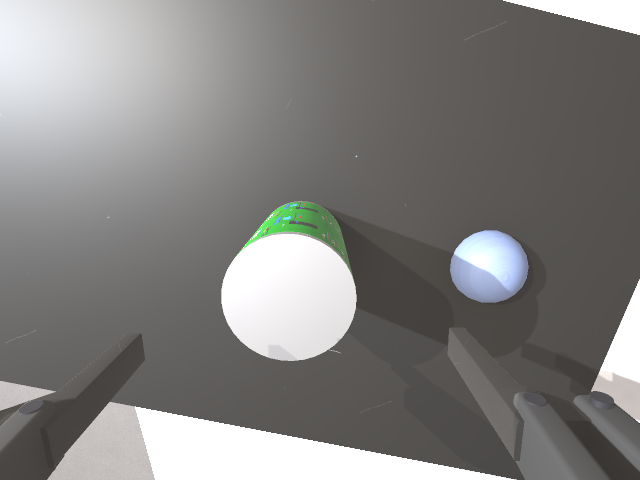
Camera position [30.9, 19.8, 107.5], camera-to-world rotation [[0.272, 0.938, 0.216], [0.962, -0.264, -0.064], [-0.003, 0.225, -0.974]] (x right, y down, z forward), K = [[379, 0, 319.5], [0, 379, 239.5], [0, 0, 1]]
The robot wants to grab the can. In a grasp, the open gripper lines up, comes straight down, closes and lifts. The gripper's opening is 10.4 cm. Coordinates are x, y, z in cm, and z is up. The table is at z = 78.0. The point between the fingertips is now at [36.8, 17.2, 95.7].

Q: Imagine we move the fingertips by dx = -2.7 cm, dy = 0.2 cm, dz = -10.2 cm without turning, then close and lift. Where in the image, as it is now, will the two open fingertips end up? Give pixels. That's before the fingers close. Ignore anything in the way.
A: [208, 218] and [385, 214]

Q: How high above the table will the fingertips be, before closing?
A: 7.5 cm

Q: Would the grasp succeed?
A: No.
